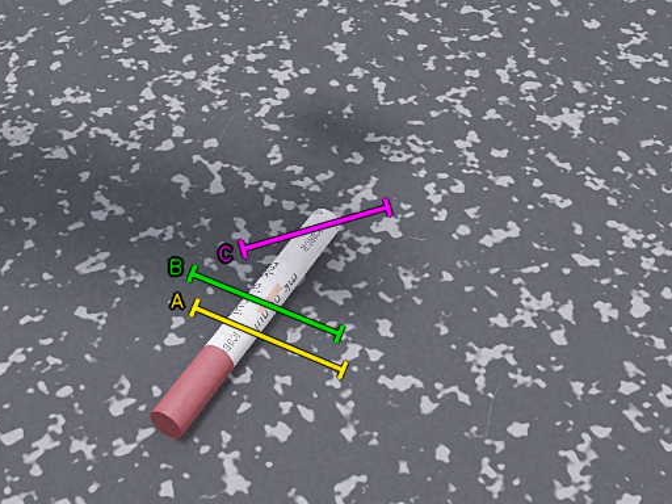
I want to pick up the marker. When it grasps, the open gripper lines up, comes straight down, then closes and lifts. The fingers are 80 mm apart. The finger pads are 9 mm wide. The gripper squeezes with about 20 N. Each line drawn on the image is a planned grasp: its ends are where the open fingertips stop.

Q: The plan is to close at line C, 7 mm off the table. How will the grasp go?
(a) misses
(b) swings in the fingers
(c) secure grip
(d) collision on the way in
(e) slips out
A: e
